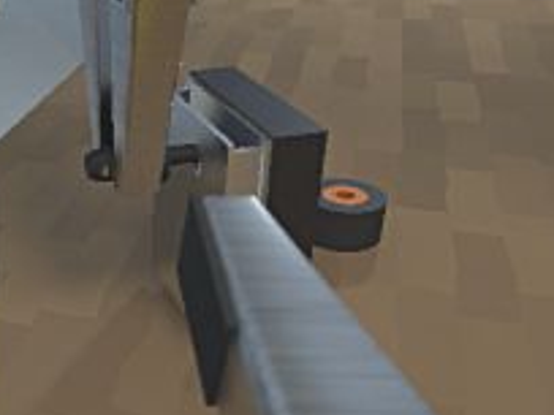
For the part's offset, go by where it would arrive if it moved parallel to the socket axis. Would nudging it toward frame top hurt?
Yes
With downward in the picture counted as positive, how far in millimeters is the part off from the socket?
-5.6 mm
